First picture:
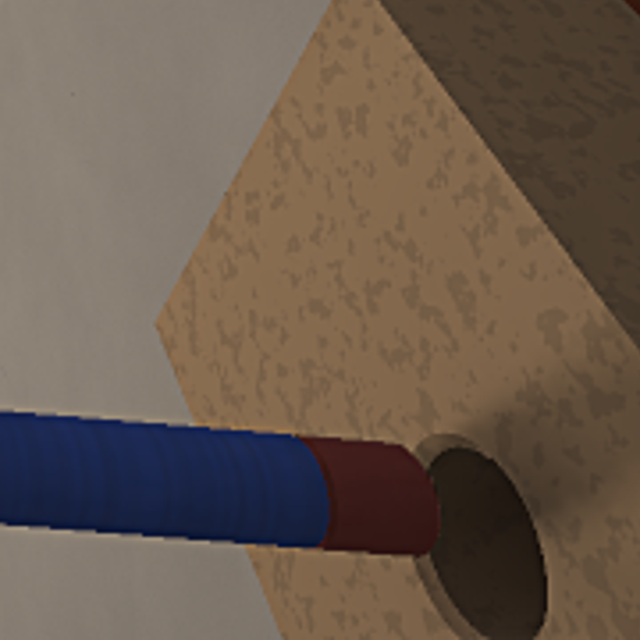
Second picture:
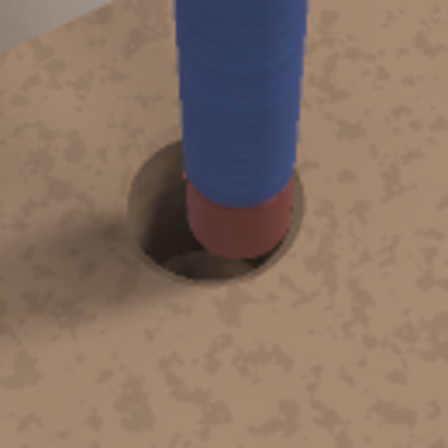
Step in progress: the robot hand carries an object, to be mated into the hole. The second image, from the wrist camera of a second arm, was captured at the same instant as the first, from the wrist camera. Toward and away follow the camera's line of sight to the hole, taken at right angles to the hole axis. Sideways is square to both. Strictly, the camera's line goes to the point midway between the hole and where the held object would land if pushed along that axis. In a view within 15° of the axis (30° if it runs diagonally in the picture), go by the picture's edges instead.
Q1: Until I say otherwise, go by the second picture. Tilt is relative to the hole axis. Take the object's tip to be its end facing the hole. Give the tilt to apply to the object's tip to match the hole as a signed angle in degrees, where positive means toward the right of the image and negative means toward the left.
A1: -2°

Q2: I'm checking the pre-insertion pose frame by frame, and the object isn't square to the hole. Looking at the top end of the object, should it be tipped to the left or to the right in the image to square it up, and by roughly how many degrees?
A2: To the right, about 2°

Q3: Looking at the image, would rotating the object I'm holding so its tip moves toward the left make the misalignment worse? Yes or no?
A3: No

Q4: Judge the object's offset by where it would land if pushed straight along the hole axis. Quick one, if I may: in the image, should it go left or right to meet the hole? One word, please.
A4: left

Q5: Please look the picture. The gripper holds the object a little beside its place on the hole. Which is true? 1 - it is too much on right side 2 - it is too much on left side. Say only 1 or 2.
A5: 1

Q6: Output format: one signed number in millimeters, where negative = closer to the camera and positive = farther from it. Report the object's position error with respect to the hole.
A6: -3.6
